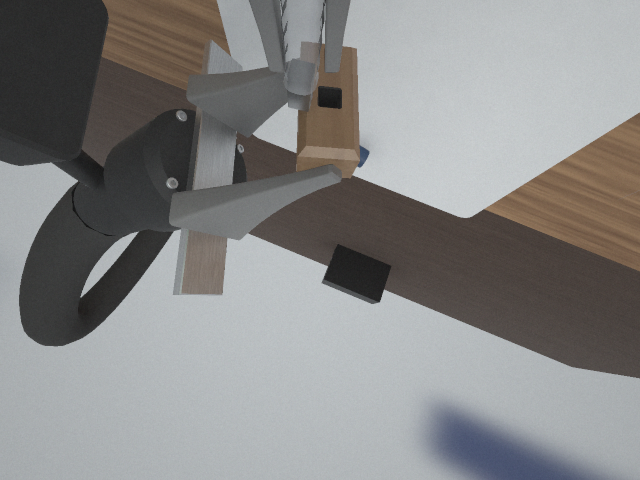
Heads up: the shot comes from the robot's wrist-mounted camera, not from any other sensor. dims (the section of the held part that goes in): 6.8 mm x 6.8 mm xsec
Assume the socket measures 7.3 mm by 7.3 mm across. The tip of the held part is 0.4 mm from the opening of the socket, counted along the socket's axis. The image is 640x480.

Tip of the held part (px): [300, 101]
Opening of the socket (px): [329, 97]
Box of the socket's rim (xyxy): [318, 86, 340, 108]
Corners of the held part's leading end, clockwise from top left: [292, 90], [312, 95], [308, 112], [287, 107]
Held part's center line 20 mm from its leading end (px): [302, 44]
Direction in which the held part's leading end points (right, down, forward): [-0.10, 0.26, 0.96]
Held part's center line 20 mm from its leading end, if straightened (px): [304, 46]
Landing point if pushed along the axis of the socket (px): [300, 102]
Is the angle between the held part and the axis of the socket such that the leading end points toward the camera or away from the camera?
Toward
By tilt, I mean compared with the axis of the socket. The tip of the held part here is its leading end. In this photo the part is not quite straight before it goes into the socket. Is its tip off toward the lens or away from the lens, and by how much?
Toward the lens, 2°
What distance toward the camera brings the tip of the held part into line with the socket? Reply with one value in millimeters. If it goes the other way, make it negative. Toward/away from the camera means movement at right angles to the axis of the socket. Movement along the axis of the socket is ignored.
-4
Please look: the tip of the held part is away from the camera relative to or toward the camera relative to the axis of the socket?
Toward
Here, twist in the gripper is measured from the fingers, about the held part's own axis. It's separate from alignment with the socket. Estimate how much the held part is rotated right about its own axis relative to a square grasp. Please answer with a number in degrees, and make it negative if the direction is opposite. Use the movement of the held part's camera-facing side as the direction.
-10
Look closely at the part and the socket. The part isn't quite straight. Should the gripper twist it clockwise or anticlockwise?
anticlockwise
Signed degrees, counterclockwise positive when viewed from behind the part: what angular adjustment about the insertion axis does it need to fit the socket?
+10
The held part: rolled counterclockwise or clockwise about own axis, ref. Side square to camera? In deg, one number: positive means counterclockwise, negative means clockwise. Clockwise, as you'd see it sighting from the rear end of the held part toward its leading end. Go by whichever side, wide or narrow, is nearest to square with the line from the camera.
-10
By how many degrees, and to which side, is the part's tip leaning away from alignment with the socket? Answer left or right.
2 degrees, right
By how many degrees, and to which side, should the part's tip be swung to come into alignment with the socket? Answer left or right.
2 degrees, left
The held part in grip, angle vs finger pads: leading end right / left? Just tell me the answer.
Left
